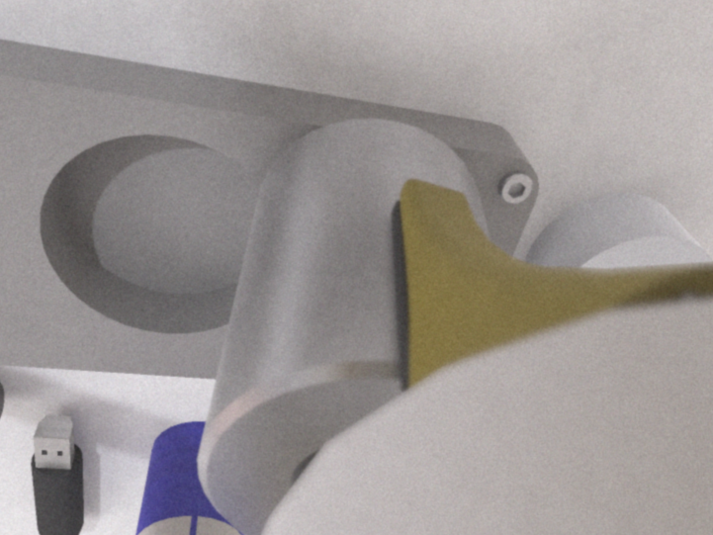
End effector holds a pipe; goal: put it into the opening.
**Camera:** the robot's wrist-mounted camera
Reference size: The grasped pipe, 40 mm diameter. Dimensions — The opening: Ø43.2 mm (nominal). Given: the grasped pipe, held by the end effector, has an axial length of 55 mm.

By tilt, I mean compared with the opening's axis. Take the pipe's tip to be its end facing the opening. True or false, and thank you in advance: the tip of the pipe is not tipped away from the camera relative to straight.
True
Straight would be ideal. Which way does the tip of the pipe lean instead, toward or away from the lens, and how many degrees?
Toward the lens, 3°
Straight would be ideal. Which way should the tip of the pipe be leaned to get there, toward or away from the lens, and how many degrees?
Away from the lens, 3°
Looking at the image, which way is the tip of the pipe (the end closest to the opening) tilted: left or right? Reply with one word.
right
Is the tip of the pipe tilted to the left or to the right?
The tip is tilted to the right.
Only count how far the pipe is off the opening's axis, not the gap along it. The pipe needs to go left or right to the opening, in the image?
Left
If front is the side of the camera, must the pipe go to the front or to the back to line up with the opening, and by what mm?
To the back, 9 mm.
